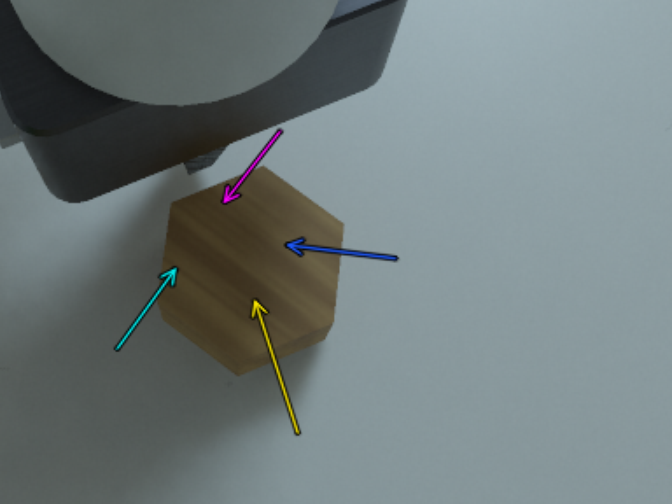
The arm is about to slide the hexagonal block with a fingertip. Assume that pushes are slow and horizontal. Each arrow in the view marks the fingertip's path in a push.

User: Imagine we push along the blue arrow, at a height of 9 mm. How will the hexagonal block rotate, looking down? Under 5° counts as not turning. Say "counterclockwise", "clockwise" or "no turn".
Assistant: counterclockwise

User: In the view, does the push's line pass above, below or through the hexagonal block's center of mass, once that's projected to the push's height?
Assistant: Above it

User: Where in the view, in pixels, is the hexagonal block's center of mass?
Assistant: (250, 273)

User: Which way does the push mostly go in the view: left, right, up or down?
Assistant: left

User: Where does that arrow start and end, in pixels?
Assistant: From (395, 258) to (288, 245)
